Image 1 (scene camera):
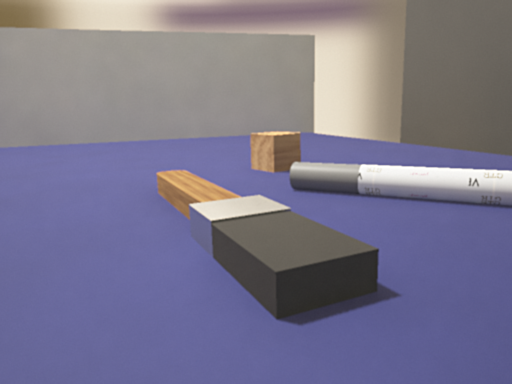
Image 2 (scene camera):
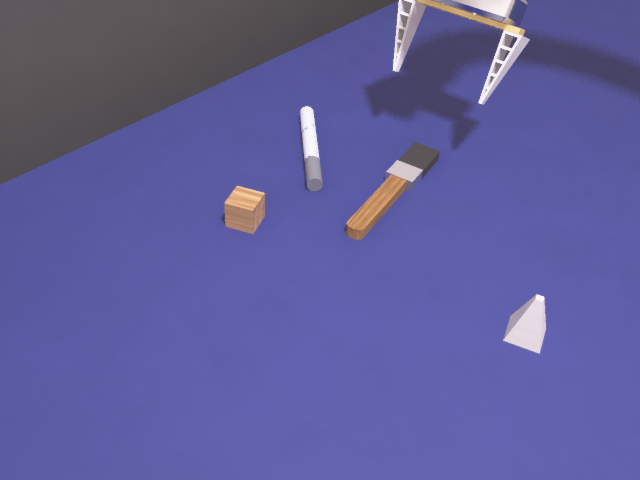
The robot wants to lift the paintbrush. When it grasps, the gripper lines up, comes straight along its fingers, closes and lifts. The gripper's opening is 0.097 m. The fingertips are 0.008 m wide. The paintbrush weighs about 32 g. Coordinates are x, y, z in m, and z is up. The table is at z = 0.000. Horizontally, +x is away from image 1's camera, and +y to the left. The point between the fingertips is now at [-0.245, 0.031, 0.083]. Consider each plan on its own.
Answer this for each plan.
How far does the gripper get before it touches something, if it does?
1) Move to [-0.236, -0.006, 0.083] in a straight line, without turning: All the way
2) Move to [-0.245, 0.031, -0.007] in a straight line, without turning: About 0.083 m
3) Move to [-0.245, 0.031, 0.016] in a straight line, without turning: All the way
